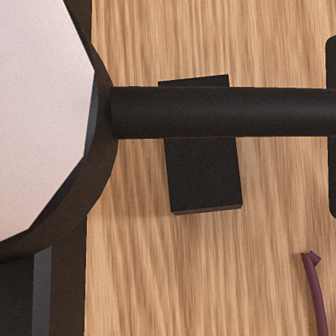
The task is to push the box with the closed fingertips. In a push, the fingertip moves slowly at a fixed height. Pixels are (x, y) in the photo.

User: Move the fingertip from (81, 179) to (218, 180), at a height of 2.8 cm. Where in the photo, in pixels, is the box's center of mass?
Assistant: (200, 147)

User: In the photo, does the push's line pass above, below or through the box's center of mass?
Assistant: Below it

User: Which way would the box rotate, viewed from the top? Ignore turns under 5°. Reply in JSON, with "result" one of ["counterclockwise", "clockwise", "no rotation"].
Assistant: {"result": "counterclockwise"}
